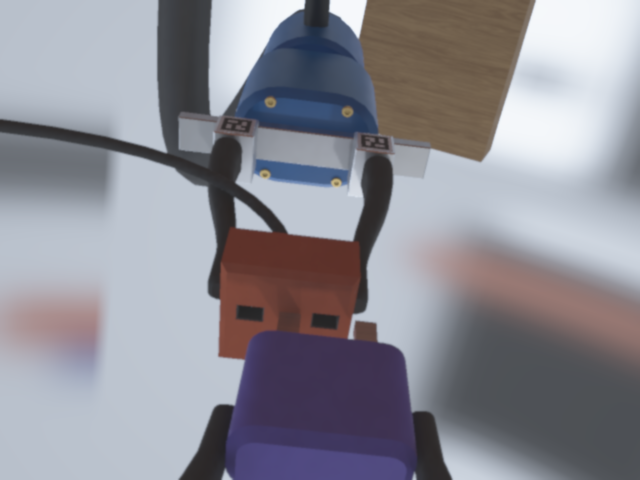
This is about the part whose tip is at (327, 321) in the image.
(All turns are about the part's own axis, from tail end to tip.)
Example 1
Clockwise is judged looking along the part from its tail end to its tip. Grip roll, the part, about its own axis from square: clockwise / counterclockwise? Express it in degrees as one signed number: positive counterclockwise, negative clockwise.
-6
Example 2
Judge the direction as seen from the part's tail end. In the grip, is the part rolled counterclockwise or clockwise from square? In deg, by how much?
6° clockwise
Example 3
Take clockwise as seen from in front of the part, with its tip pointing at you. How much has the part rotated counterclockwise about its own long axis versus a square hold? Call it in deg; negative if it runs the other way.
6
